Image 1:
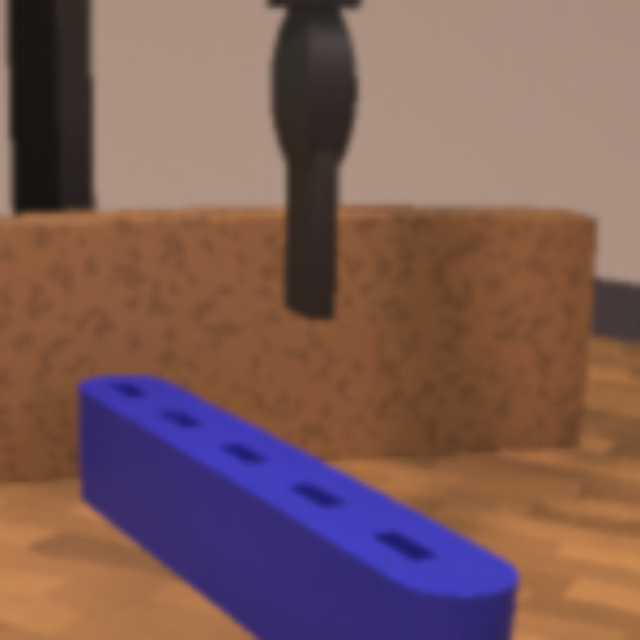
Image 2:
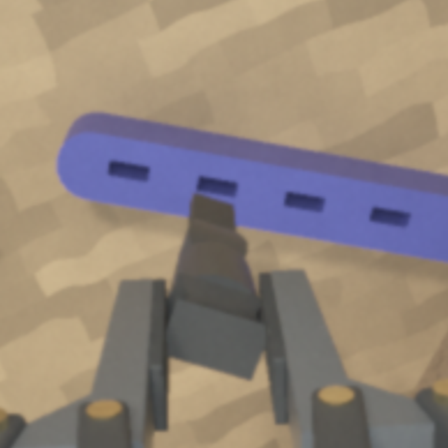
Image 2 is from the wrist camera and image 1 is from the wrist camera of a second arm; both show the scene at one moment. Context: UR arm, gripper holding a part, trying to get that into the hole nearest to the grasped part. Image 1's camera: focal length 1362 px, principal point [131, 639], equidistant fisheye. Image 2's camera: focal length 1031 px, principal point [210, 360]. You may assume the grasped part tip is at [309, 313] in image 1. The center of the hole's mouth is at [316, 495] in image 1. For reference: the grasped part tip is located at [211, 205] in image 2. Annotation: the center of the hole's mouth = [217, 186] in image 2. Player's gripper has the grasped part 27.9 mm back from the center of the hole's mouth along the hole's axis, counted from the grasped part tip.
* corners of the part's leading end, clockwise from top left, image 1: [283, 306], [307, 305], [335, 319], [310, 320]
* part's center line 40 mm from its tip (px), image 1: [313, 22]
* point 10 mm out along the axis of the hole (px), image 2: [218, 198]
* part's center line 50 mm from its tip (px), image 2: [213, 287]
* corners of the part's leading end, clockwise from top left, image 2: [194, 191], [234, 204], [229, 218], [189, 206]
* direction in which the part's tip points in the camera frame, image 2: [-0.01, -0.44, 0.90]
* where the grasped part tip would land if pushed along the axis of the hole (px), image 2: [210, 170]
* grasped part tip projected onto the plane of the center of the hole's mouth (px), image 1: [303, 503]

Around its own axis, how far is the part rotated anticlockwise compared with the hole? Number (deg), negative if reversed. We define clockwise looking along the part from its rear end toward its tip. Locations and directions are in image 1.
-8

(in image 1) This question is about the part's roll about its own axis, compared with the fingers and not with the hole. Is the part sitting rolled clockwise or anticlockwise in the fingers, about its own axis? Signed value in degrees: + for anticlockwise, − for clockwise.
-21

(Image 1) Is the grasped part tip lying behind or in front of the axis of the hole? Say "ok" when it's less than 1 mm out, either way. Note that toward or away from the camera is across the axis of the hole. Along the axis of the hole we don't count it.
in front

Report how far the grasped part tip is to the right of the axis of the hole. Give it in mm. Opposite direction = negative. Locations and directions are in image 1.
-1.8

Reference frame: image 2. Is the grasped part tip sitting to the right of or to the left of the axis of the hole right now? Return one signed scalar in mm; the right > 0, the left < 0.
-1.6
